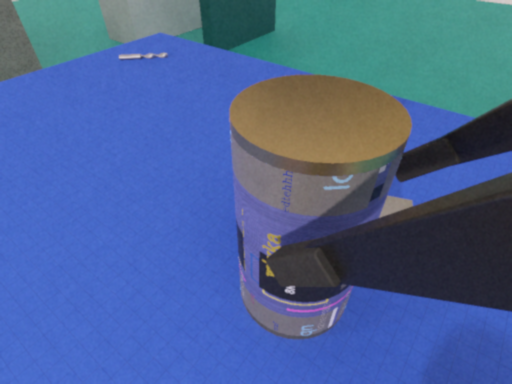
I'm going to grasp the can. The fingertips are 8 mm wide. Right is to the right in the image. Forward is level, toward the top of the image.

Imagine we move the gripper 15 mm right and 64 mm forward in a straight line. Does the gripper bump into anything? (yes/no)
yes
